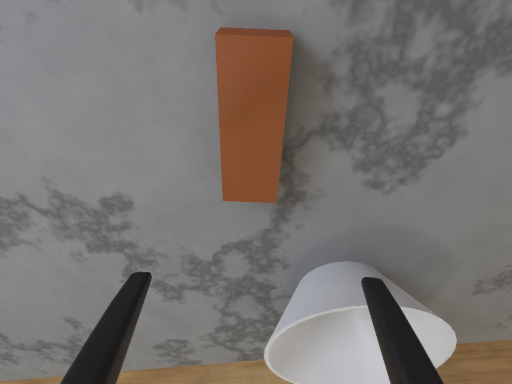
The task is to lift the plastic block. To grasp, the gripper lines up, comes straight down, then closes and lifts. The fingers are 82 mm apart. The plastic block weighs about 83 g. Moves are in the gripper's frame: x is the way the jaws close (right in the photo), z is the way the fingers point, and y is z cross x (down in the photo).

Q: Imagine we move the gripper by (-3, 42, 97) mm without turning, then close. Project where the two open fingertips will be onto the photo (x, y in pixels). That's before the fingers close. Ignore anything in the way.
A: (198, 201) and (308, 203)

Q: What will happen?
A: The fingers miss it, and close on air.
